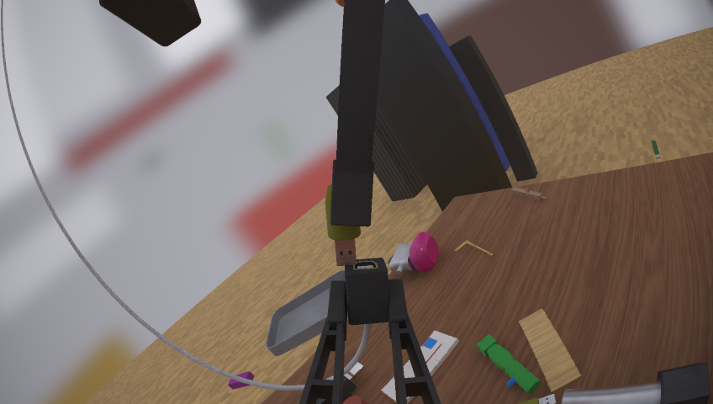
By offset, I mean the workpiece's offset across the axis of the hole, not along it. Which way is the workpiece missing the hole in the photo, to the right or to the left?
It's missing it to the left.
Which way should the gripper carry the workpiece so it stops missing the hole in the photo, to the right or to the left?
It should carry it to the right.
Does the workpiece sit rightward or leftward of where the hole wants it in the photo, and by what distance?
Leftward, 7.7 mm
